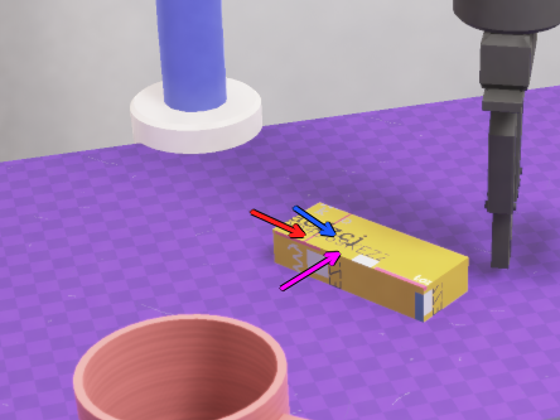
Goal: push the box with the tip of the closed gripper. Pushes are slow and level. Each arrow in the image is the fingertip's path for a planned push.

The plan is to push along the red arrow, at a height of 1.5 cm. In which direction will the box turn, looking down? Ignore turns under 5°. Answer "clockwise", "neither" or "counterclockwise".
neither
